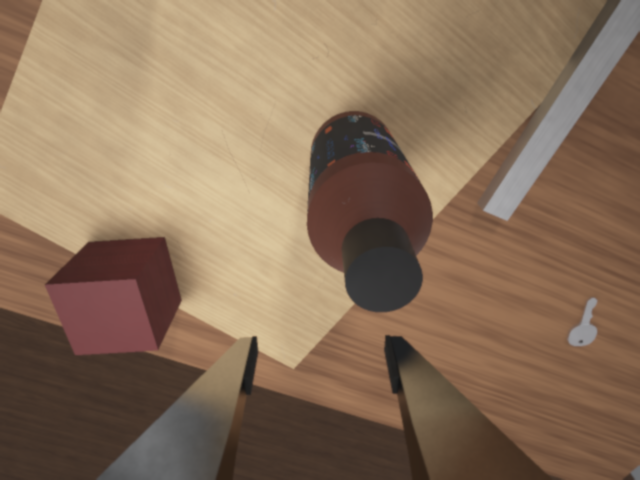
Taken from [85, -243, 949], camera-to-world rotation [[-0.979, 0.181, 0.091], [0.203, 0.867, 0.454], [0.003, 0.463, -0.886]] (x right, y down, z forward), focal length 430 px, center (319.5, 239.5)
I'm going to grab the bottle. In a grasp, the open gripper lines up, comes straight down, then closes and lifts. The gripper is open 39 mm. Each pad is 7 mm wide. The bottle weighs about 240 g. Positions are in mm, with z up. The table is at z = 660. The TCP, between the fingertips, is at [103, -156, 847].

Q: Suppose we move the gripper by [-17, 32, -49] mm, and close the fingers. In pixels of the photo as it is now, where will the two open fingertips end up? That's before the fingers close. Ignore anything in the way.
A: [329, 316] and [418, 316]

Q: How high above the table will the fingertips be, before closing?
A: 137 mm

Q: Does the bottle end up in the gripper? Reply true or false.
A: false
